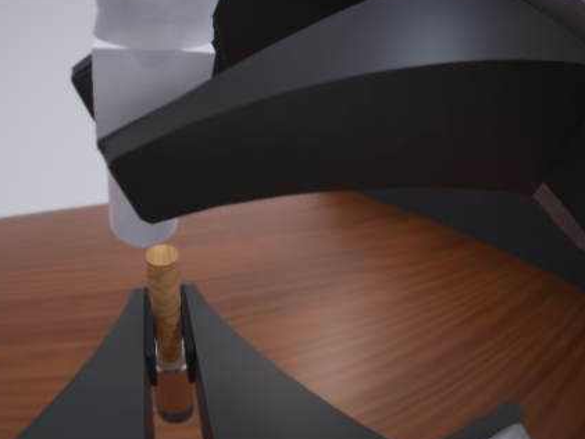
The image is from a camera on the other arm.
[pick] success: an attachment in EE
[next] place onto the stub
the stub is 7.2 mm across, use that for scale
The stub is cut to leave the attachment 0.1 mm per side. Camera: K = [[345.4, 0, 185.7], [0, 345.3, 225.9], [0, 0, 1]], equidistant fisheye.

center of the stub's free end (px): (161,254)
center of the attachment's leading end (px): (143,221)
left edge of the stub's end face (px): (145,256)
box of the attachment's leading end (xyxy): [110, 198, 176, 247]
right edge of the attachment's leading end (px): (176,220)
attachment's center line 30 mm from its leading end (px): (151,59)
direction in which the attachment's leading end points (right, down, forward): [-0.11, 0.65, 0.75]
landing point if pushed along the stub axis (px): (149,276)
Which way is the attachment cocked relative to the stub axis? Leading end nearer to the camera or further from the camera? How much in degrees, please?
further, 16°
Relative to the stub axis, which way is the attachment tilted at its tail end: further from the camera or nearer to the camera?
nearer
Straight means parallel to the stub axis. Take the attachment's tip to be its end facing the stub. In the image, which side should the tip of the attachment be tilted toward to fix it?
Right
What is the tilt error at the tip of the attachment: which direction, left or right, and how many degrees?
Left, 5°
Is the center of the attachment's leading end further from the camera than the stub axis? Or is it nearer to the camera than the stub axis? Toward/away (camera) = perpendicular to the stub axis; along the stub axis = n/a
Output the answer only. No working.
nearer
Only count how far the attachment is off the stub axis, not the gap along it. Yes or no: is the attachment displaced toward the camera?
Yes
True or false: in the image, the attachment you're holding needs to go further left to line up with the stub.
False
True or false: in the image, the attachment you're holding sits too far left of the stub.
True
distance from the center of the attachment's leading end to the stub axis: 7 mm
